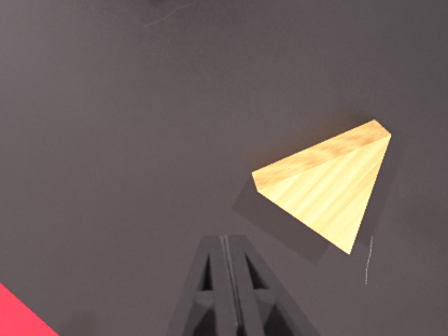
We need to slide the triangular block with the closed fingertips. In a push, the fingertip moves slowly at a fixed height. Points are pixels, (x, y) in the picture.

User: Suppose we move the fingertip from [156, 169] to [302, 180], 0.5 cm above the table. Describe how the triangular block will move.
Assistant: It slides along with almost no turn.
